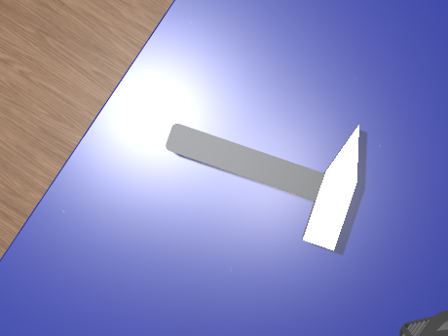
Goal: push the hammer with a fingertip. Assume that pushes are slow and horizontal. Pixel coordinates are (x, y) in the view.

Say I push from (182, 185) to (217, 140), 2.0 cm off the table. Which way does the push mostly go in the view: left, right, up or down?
up

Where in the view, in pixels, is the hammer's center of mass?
(326, 193)

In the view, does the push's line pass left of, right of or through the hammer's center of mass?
Left of it

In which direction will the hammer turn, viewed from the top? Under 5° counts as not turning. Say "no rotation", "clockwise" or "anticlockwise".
clockwise
